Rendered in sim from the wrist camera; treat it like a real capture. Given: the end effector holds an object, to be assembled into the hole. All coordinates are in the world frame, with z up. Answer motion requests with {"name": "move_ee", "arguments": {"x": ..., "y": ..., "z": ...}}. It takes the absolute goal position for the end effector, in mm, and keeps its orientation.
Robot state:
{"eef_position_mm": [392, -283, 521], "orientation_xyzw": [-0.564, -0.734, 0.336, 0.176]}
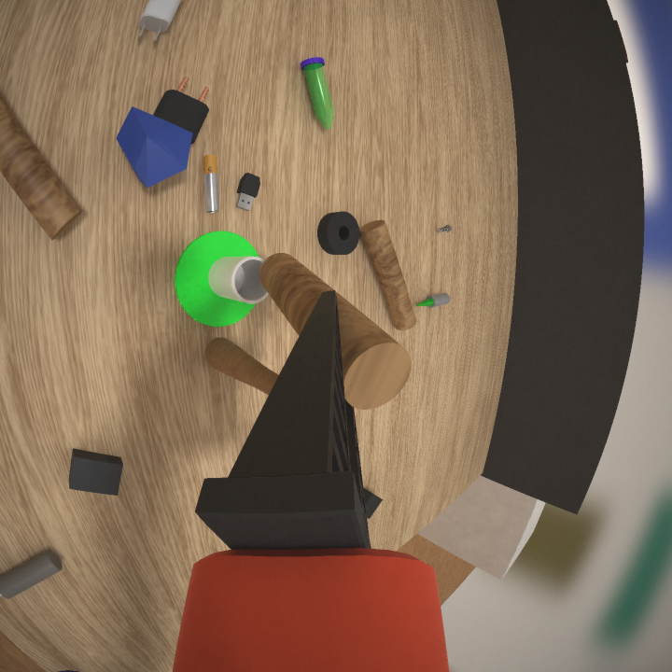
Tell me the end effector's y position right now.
-283 mm
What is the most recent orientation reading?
[-0.564, -0.734, 0.336, 0.176]
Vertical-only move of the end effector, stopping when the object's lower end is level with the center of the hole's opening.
{"name": "move_ee", "arguments": {"x": 392, "y": -283, "z": 506}}
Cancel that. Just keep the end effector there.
{"name": "move_ee", "arguments": {"x": 392, "y": -283, "z": 521}}
